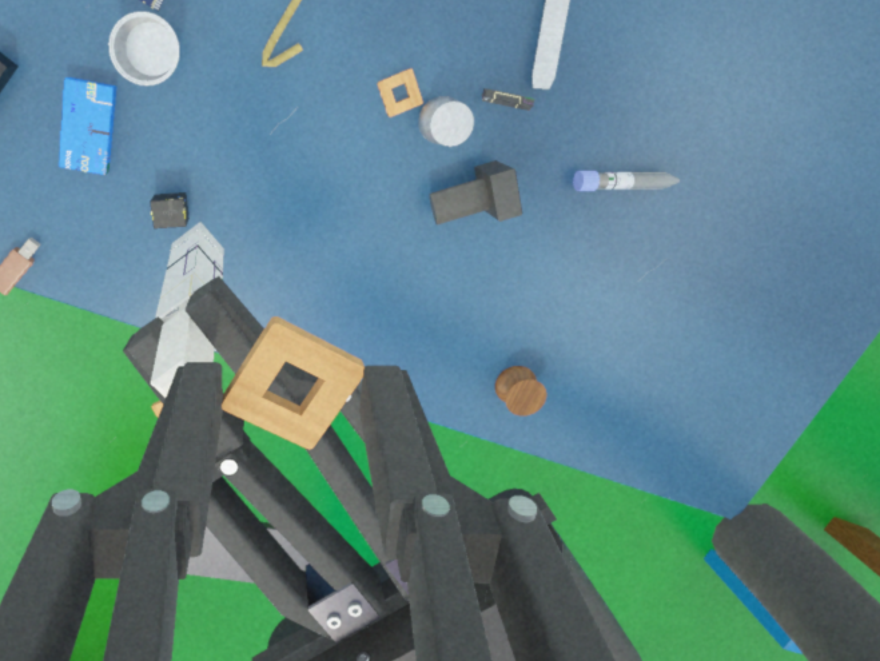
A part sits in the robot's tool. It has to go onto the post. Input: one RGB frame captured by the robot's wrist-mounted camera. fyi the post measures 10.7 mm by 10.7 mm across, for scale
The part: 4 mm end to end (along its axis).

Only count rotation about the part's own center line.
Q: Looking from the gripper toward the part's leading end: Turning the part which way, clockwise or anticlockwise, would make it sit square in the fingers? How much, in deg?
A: 29° anticlockwise
